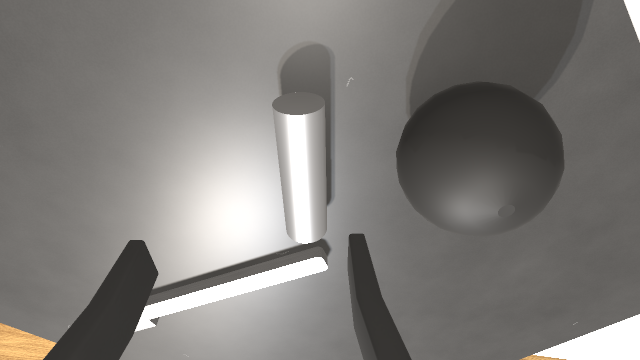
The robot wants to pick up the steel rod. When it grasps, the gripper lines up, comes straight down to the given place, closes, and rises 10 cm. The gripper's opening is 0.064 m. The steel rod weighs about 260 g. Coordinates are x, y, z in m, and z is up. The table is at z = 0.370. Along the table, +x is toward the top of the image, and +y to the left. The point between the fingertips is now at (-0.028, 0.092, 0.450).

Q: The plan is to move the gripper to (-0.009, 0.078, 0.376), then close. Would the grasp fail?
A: No

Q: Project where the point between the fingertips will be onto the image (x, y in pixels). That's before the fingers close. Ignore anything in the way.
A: (297, 102)

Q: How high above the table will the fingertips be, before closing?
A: 0.006 m
